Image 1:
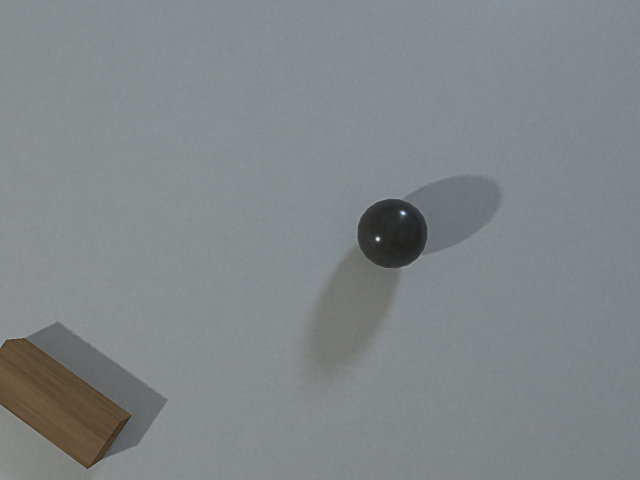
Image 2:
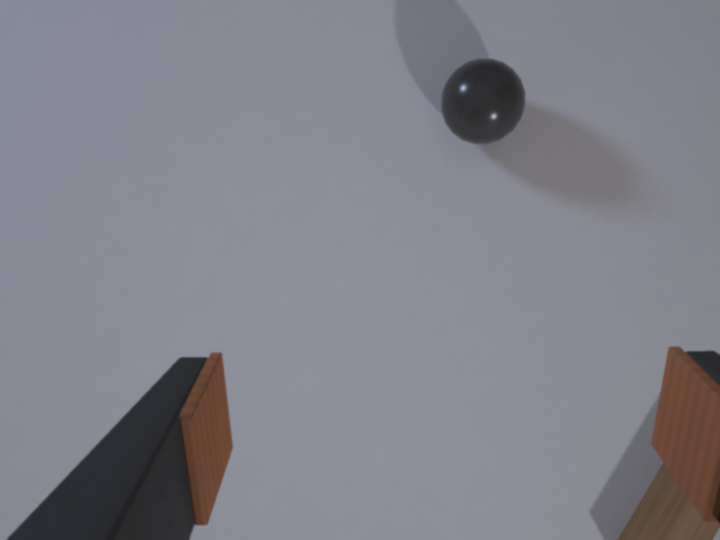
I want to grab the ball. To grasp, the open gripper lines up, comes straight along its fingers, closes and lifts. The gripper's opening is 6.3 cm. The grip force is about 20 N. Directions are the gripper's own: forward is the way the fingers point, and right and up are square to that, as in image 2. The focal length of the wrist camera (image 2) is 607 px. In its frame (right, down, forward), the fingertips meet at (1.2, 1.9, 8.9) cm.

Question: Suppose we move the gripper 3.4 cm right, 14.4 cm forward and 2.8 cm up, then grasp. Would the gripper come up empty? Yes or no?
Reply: Yes

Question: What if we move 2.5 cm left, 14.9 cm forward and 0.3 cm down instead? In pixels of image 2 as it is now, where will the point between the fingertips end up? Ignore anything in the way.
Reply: (331, 186)

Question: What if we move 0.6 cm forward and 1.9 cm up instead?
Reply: (440, 261)
